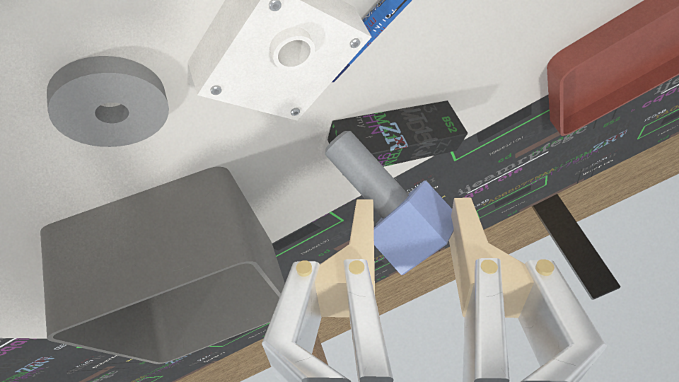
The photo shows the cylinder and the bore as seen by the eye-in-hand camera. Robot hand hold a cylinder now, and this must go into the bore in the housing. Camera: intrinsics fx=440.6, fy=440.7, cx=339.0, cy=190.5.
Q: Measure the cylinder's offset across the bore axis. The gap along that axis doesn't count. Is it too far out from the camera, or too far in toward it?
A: Too far out from the camera, 0.9 mm.
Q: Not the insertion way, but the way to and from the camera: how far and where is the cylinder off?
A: 0.9 mm too far from the camera
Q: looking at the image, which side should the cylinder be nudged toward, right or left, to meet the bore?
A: left
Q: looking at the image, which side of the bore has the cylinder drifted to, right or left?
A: right
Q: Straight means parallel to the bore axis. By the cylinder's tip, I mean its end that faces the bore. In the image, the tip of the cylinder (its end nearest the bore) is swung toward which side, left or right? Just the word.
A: left
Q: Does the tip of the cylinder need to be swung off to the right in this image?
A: Yes.
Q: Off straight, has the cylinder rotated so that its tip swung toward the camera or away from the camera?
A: Toward the camera
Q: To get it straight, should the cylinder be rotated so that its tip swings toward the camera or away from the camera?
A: Away from the camera
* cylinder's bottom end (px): (335, 140)
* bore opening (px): (294, 53)
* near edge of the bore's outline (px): (289, 42)
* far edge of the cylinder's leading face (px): (335, 143)
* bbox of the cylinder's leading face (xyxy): [325, 130, 345, 149]
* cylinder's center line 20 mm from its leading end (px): (374, 182)
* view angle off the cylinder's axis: 82°
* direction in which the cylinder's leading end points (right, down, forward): [-0.67, -0.74, 0.05]
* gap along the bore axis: 43.7 mm
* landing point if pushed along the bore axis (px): (297, 54)
